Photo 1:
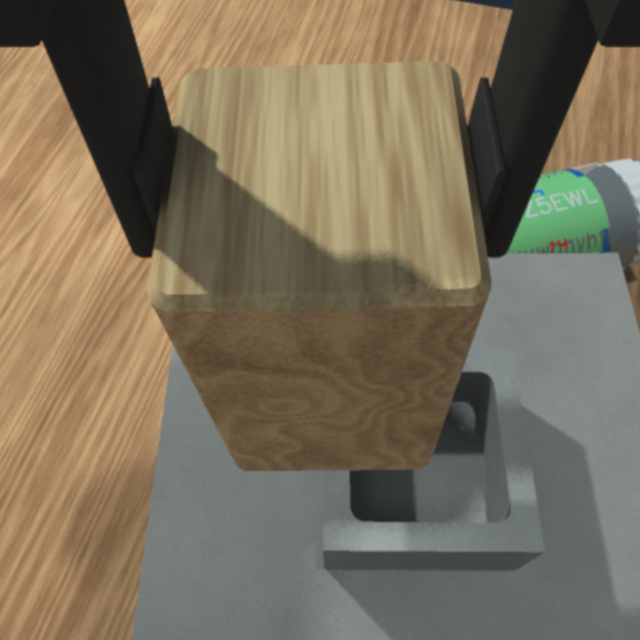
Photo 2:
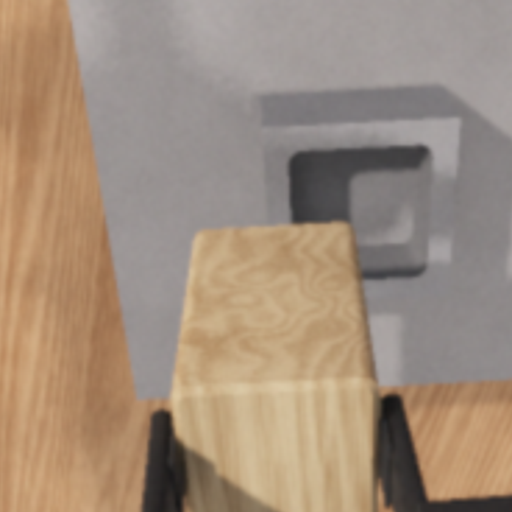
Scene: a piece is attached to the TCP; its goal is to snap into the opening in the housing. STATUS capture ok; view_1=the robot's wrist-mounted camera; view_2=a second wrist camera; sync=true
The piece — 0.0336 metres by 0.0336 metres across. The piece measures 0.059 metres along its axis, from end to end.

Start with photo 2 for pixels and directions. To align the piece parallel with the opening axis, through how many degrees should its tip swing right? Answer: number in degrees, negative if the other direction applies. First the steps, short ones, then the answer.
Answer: Tip at (278, 295)
50 mm back along its center line: (279, 435)
If it were straight, that would be at (286, 434)
The difference has a component of 6.9 px left
At about 5.64 px/mm, that's 6.9 / 5.64 = 1.2 mm
Its tail end leans asin(1.2 / 50) = 1° that way, so its tip points right
Final answer: -1
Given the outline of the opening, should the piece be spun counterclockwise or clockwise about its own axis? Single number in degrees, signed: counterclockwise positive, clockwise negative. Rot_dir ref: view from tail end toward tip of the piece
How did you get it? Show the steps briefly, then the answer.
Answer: Across its tip, its midline runs from (207, 299) to (350, 292)
Matched to the opening, that would run from (207, 298) to (350, 293)
So it's rolled about 1° counterclockwise
Final answer: -1
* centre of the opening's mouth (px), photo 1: (425, 442)
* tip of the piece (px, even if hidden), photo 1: (331, 379)
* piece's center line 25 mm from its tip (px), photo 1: (327, 314)
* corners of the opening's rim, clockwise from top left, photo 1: (348, 371), (492, 371), (513, 522), (350, 521)
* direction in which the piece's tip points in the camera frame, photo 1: [0.04, 0.53, 0.85]
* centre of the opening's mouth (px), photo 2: (360, 217)
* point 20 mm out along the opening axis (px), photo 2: (368, 253)
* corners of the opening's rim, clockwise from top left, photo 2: (287, 151), (434, 143), (426, 276), (293, 284)
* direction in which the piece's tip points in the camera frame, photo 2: [-0.01, -0.63, 0.78]
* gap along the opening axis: 37.5 mm
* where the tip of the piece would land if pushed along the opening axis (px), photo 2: (274, 222)
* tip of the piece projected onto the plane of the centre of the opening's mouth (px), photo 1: (331, 442)
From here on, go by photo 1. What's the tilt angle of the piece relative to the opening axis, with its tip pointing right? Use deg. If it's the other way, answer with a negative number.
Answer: +1
